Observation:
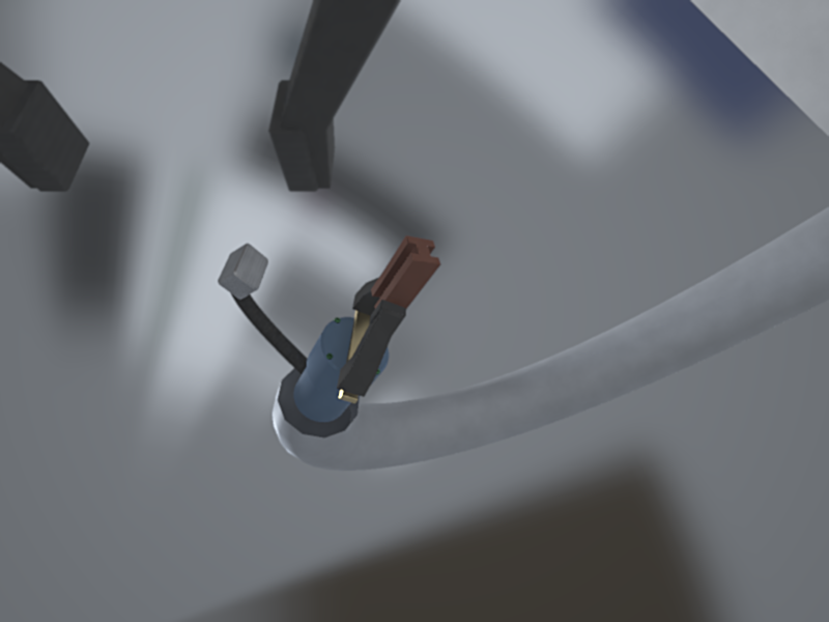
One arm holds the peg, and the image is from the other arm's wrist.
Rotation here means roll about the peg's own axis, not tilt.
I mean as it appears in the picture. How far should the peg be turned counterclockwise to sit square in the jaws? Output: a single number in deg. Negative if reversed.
-18
